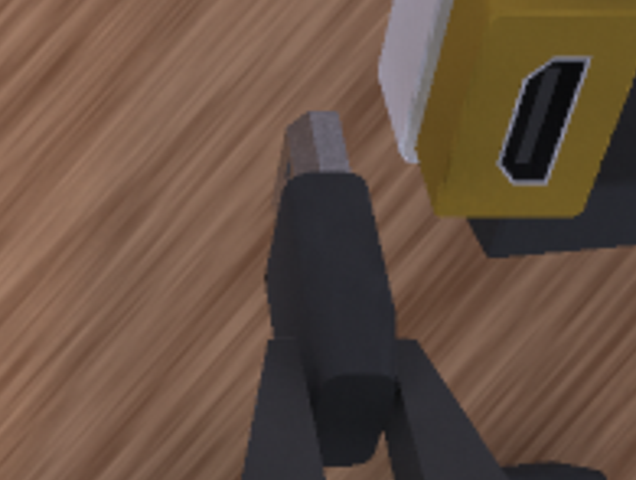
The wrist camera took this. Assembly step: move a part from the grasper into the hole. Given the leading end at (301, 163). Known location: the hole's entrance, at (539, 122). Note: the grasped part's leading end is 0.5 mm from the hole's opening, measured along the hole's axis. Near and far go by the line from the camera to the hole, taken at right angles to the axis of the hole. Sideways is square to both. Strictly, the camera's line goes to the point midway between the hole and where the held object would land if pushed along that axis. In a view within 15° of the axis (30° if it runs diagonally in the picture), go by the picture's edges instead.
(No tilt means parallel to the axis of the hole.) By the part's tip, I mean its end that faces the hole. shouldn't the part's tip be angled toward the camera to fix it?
no
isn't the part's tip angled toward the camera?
yes
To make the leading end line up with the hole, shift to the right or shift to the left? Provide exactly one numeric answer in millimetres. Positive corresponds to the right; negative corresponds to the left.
+22
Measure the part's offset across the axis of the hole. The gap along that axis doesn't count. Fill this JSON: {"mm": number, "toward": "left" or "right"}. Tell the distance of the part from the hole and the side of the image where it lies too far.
{"mm": 22, "toward": "left"}
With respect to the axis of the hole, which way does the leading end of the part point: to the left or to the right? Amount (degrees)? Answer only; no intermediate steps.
right, 1.5 degrees
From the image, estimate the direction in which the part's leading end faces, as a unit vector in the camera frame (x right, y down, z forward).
[0.00, -0.77, 0.64]
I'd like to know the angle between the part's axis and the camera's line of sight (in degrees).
44.3 degrees
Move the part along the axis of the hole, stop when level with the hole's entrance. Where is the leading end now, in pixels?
(300, 160)
